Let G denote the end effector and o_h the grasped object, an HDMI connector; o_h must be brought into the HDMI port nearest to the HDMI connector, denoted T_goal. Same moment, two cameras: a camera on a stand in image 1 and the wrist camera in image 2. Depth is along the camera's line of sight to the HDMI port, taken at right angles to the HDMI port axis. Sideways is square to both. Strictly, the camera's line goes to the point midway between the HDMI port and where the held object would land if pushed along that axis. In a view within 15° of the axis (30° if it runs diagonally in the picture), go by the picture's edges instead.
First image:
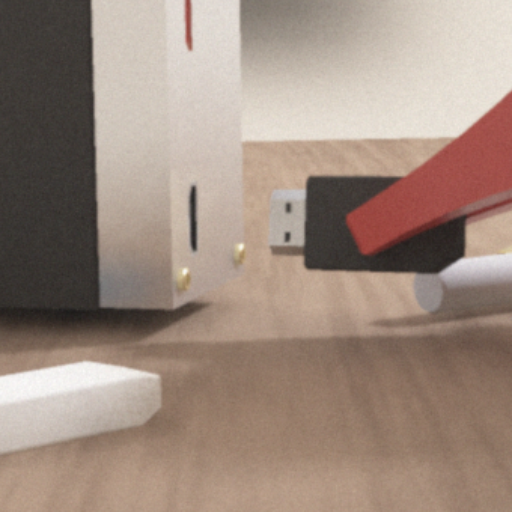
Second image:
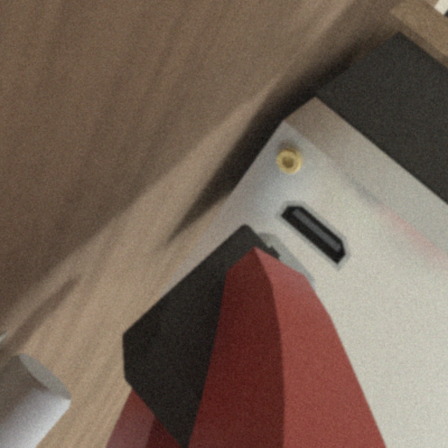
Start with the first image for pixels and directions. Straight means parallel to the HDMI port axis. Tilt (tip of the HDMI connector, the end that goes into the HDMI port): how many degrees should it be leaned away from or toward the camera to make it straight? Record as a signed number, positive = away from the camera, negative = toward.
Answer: -6°
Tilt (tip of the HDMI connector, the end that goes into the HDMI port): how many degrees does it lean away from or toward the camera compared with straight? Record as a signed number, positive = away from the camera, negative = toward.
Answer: 6°
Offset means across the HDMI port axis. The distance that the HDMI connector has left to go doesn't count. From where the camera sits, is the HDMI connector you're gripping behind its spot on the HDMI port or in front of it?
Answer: In front
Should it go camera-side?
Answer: No.
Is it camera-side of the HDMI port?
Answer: Yes.
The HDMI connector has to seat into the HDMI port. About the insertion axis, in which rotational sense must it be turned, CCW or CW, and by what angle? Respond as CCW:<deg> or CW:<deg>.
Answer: CCW:9
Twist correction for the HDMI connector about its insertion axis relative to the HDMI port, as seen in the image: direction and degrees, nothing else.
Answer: counterclockwise 9°
